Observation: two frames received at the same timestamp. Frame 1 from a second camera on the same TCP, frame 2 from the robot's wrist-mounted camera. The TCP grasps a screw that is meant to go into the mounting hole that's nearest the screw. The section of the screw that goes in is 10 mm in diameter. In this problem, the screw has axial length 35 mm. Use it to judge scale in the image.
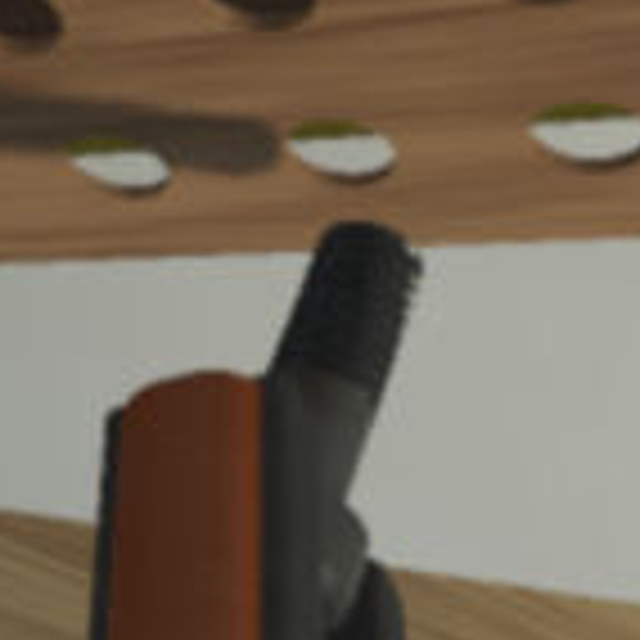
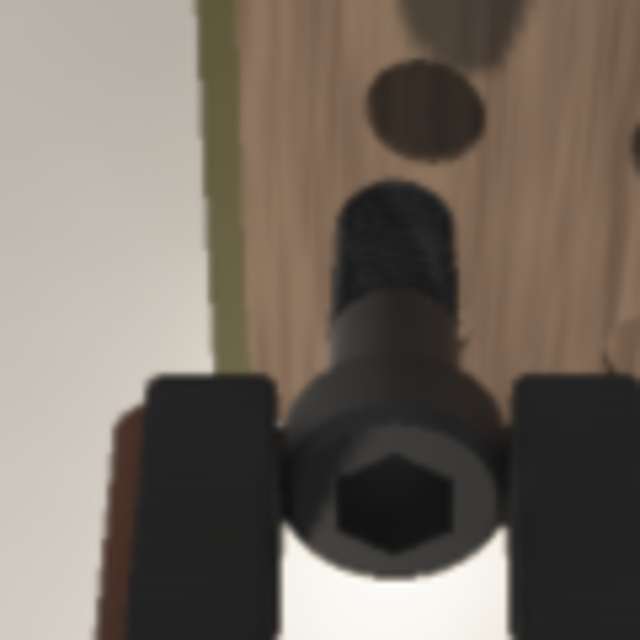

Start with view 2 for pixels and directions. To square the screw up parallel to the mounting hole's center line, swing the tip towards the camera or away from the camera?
Towards
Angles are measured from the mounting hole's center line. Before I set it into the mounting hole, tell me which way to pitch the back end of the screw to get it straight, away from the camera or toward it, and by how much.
Away from the camera by 7°
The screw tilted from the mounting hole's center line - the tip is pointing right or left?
Left
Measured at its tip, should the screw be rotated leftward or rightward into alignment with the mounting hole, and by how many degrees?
Rightward, 10°
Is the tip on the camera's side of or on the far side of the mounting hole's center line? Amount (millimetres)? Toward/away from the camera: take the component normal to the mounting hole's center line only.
4.5 mm to the far side
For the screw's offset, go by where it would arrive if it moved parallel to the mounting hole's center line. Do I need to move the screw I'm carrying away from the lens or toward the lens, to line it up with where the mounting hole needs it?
I need to move it toward the lens.
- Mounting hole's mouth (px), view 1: [338, 154]
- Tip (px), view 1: [371, 256]
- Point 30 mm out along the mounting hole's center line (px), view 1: [285, 457]
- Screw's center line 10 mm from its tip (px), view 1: [339, 344]
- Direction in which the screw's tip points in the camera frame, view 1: [0.30, -0.82, 0.48]
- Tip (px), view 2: [394, 228]
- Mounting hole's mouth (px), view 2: [425, 112]
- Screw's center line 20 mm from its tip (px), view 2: [394, 374]
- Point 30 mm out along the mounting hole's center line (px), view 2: [343, 332]
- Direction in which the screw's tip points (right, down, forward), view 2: [0.00, -0.66, 0.75]
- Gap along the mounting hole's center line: 10.7 mm
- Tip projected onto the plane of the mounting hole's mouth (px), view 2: [420, 157]
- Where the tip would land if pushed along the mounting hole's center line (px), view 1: [388, 153]
